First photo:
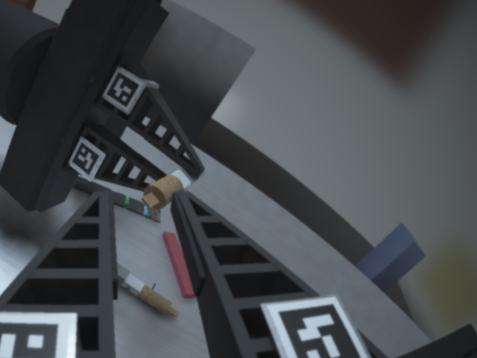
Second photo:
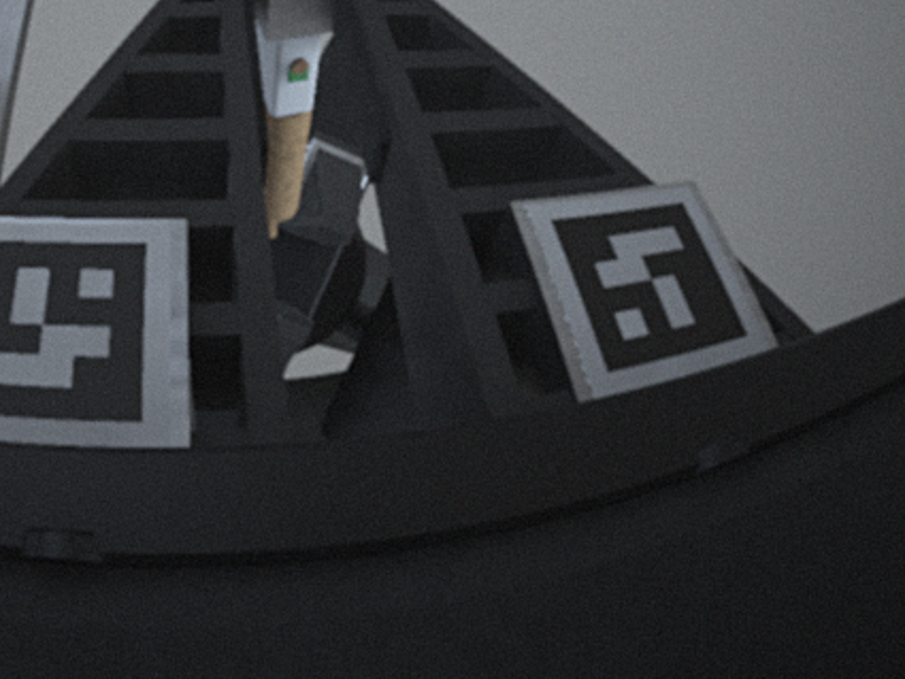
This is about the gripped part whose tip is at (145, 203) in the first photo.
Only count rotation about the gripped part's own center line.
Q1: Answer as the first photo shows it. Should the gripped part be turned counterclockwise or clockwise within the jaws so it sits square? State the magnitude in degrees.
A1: 12 degrees counterclockwise
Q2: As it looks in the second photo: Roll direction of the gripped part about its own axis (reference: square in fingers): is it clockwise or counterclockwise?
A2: counterclockwise
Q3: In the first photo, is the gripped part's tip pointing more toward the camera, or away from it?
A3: toward
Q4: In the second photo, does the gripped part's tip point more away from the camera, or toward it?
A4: away
